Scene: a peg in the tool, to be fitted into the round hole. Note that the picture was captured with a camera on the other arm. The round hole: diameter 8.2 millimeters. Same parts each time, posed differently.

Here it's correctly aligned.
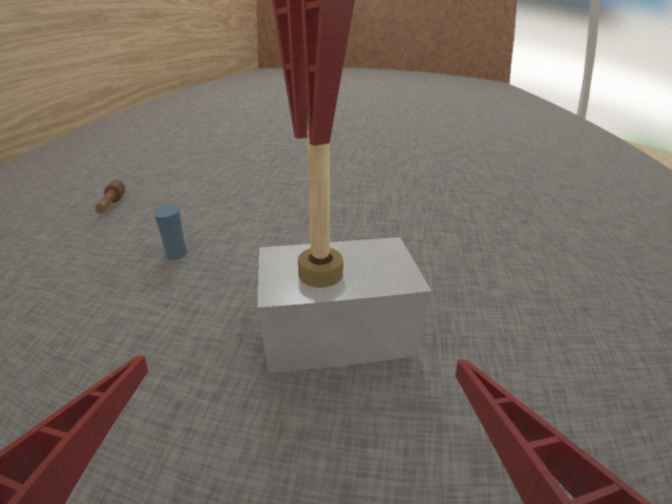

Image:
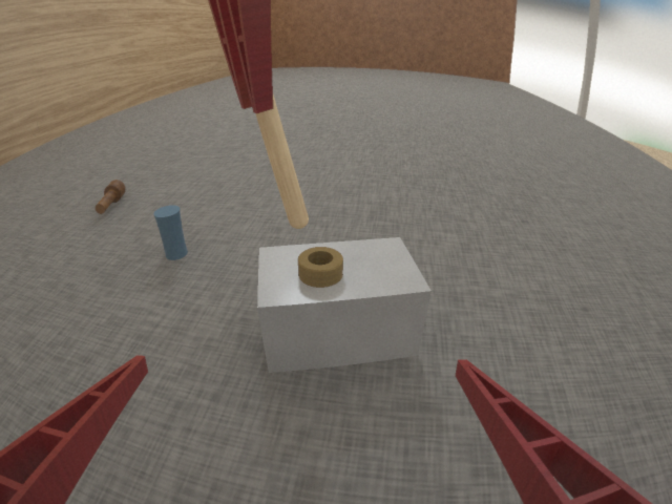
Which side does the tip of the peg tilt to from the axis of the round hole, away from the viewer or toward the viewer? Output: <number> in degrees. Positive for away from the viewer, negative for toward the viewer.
-1

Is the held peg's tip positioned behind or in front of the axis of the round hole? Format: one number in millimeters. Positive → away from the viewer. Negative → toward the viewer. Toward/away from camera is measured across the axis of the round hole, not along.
+1.3

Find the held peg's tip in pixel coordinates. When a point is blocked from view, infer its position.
[301, 227]

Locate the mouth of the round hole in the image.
[320, 257]

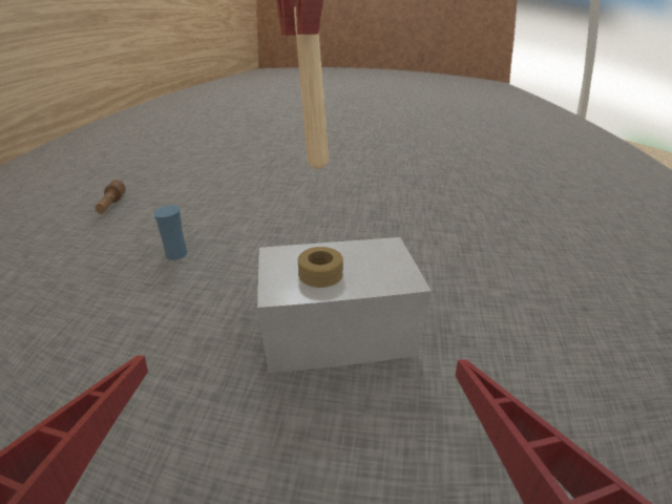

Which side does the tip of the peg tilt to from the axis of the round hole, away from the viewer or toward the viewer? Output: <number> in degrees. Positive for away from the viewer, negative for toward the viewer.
-7

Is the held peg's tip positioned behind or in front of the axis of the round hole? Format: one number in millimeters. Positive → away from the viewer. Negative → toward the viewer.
+1.9

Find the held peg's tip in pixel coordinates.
[318, 168]

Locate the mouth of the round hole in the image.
[320, 257]

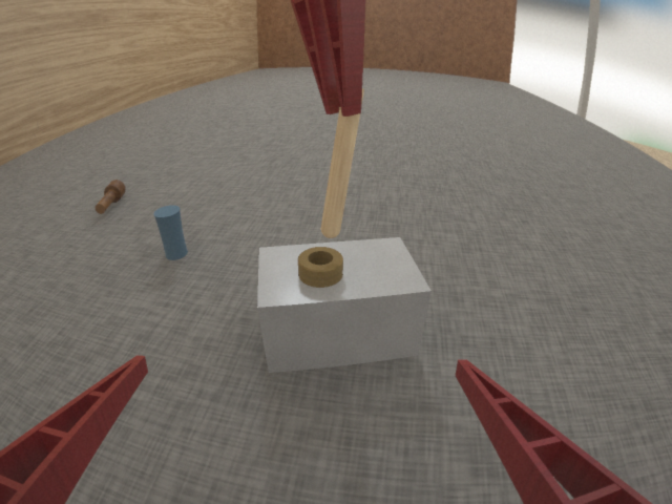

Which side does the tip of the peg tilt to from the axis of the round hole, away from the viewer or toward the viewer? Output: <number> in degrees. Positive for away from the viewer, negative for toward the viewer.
-9

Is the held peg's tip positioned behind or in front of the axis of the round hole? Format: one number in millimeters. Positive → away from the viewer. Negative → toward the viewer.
+1.8

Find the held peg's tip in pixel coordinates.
[329, 237]

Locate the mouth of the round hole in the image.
[320, 257]

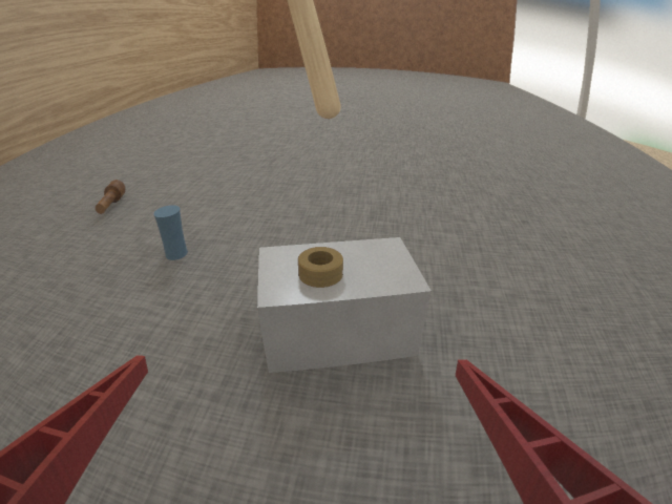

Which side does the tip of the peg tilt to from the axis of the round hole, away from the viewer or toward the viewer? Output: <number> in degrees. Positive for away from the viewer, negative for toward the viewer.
-14

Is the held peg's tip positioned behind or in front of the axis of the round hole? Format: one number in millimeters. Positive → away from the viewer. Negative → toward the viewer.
-8.9

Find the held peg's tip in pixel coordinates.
[331, 118]

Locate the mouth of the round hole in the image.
[320, 257]

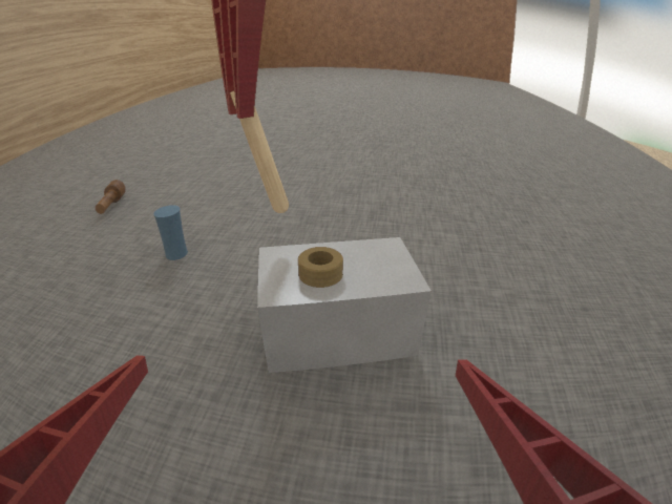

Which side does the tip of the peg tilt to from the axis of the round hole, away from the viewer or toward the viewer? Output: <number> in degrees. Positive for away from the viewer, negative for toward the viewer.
+2

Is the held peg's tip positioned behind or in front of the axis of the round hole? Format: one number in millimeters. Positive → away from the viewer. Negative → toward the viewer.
+23.0

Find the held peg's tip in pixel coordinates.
[283, 211]

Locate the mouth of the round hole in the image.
[320, 257]
